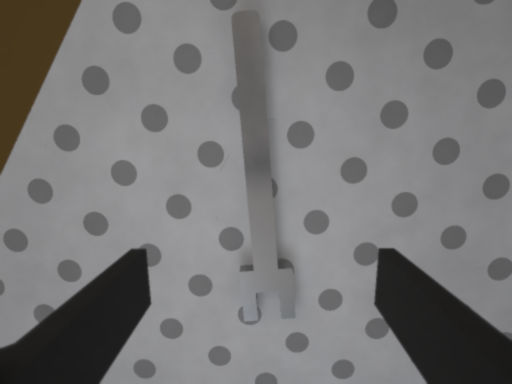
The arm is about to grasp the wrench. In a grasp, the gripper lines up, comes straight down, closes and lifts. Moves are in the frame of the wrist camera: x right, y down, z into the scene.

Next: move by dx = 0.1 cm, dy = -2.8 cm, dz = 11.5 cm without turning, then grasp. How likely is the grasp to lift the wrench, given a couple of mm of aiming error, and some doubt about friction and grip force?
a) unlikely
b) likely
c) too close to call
c

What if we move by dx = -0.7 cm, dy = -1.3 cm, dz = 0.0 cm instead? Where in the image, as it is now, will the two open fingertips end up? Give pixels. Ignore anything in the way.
(130, 240) and (357, 240)

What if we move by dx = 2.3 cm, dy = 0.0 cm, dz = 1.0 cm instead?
(215, 269) and (422, 269)
